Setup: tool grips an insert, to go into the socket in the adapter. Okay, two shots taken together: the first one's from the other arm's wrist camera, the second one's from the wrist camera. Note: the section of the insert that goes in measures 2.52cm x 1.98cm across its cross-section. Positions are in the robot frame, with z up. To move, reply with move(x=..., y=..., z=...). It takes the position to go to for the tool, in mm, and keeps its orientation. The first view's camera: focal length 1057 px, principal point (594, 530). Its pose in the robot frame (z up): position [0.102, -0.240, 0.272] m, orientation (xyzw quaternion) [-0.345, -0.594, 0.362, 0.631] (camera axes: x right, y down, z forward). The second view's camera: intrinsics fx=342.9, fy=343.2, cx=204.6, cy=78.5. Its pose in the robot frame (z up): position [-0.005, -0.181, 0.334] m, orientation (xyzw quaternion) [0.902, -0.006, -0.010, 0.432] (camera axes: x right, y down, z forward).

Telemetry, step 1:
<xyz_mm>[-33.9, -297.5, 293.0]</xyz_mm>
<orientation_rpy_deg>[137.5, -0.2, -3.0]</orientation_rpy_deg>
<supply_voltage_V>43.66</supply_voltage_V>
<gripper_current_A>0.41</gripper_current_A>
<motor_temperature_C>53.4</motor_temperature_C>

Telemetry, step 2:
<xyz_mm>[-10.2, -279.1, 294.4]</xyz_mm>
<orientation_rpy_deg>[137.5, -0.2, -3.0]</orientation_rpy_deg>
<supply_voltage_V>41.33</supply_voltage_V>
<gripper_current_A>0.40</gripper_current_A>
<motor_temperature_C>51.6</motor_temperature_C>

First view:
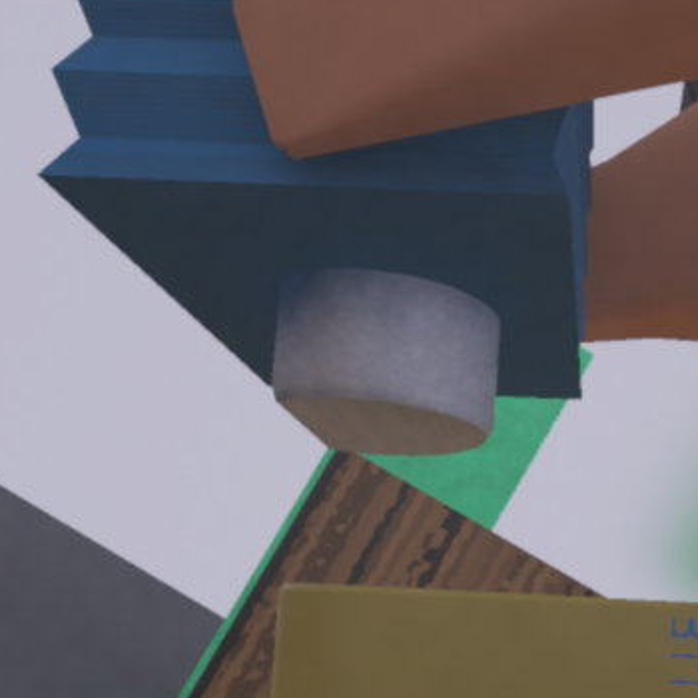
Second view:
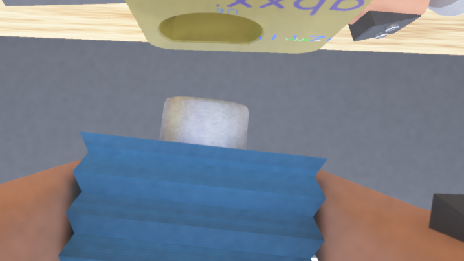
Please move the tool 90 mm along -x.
move(x=-100.2, y=-279.1, z=294.4)
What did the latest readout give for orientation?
[137.5, -0.2, -3.0]
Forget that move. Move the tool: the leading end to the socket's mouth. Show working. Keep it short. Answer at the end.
Now at [-10.2, -279.1, 294.4]
Move by [1.2, 21.6, -7.6]
x: -10.2 + 1.2 = -9.0
y: -279.1 + 21.6 = -257.5
z: 294.4 - 7.6 = 286.8
=> move(x=-9.0, y=-257.5, z=286.8)
